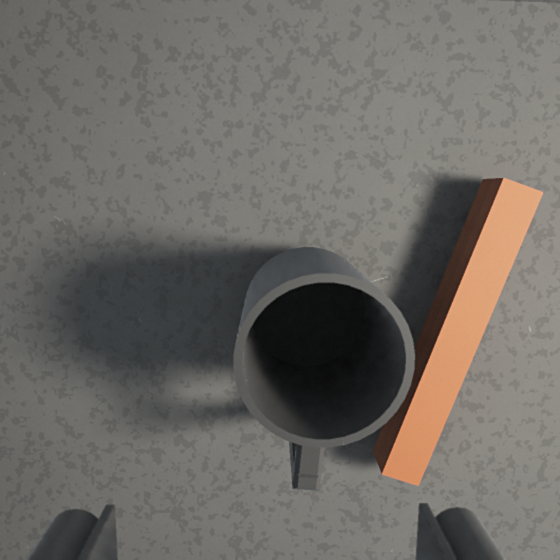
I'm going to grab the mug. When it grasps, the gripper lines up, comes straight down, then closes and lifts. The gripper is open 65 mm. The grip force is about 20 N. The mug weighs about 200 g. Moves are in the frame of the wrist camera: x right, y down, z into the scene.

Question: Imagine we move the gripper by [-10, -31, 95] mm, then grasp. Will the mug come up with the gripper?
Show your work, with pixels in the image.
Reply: Open fingertips: [167, 344] and [329, 344]
Their height above the table: 86 mm
Way in: clear.
The fingers overlap it by 7 mm from their tips.
Width at the pads: 7 mm
Once gripped, the pads press on it about 10° from head-on.
Weight: about 200 g
Center of mass: [311, 340], 35 mm horizontally from the middle of where it's gripped
The pads can hold that.
Answer: Yes.

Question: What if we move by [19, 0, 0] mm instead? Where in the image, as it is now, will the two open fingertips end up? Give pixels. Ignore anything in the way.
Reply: [205, 541] and [503, 540]

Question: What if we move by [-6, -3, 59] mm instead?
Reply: [156, 442] and [352, 442]

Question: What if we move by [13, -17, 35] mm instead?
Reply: [202, 418] and [429, 418]

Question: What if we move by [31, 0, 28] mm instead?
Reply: [263, 489] and [501, 488]

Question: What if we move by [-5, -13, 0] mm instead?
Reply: [95, 482] and [394, 481]
